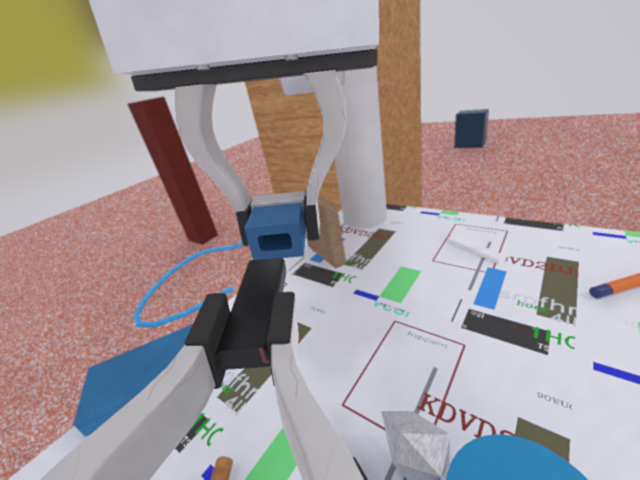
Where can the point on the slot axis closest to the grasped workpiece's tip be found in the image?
(267, 274)

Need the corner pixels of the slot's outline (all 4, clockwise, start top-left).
(256, 235), (290, 232), (293, 249), (260, 252)

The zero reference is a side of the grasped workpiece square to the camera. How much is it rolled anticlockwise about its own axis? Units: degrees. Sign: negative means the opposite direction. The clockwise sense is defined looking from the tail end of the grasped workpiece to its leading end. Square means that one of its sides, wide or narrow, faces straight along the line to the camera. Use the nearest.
23

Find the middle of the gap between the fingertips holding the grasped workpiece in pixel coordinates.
(254, 315)

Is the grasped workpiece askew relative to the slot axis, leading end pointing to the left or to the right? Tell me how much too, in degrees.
0°

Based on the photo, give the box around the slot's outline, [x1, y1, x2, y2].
[256, 232, 293, 252]

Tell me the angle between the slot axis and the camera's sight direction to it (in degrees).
32

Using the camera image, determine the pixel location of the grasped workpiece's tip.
(267, 266)

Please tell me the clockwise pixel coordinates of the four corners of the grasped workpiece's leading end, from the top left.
(247, 260), (284, 256), (287, 272), (251, 275)

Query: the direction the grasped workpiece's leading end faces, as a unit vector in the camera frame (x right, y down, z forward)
[0.00, -0.51, 0.86]

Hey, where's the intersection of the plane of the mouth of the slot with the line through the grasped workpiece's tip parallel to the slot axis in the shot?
(275, 235)

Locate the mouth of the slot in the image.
(275, 242)

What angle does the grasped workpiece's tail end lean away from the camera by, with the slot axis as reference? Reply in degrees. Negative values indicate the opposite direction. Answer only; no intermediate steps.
0

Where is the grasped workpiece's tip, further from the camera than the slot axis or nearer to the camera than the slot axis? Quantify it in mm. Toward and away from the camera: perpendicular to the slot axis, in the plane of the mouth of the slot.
4 mm nearer

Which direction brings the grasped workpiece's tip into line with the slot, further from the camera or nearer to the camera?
Further

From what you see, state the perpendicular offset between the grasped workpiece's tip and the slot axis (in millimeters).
4
